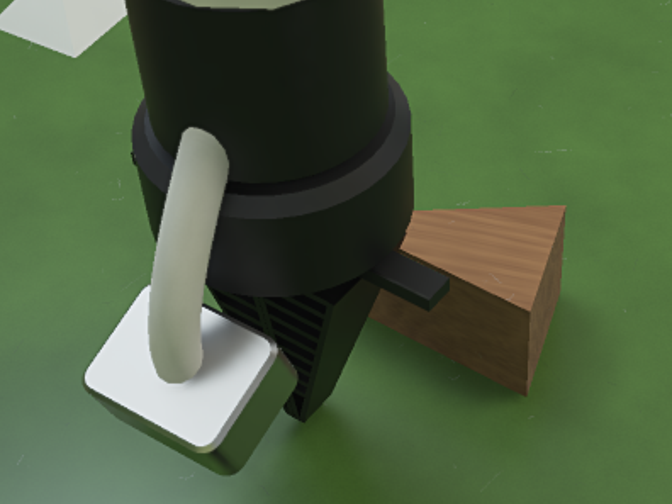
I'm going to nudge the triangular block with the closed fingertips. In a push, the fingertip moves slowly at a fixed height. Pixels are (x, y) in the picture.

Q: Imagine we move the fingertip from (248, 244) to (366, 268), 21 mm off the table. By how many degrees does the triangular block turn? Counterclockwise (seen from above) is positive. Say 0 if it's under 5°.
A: 0
